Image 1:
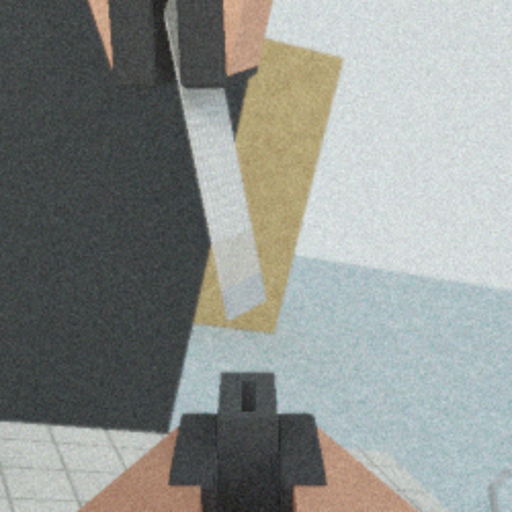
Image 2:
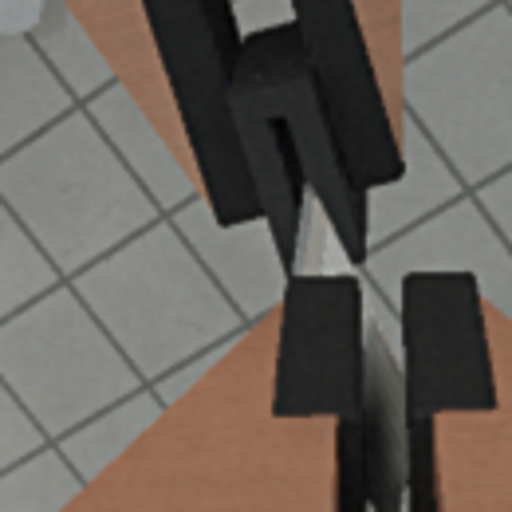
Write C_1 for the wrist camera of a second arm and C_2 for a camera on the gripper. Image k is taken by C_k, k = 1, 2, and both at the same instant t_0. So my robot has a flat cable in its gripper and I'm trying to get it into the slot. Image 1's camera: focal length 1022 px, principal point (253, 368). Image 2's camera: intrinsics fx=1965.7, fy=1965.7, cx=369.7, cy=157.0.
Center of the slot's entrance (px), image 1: (247, 393)
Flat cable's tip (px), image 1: (247, 309)
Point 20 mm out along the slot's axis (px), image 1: (247, 247)
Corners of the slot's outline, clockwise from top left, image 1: (242, 378), (253, 378), (253, 410), (241, 410)
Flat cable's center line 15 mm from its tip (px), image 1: (224, 198)
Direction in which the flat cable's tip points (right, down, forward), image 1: [0.20, 0.96, 0.21]
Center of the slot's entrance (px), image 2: (297, 181)
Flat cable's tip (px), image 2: (299, 244)
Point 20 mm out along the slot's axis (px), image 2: (286, 260)
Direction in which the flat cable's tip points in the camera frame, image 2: [-0.21, -0.34, 0.92]
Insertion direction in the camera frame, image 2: [0.01, -0.31, 0.95]
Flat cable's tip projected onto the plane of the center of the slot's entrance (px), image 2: (304, 202)
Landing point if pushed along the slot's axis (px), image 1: (247, 388)

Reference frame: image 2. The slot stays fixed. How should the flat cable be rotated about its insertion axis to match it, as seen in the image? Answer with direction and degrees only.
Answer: counterclockwise 24 degrees

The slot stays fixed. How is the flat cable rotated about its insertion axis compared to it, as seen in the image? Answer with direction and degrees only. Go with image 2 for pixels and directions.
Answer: clockwise 24 degrees

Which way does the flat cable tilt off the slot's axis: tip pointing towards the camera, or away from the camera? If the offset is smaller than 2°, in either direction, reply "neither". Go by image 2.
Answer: neither

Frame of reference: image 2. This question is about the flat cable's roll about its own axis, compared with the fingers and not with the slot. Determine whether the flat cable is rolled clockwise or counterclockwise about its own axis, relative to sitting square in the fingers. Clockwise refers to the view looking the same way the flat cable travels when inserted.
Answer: Clockwise

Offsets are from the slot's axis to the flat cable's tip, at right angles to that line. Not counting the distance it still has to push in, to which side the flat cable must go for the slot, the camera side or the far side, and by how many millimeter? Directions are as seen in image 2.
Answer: To the camera side, 1.9 mm.

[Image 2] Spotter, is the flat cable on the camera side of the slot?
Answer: No

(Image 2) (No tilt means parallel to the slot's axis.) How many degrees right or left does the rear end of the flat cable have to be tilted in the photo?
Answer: 13° left.

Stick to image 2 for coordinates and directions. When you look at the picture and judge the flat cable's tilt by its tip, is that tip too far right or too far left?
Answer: The tip is too far left.
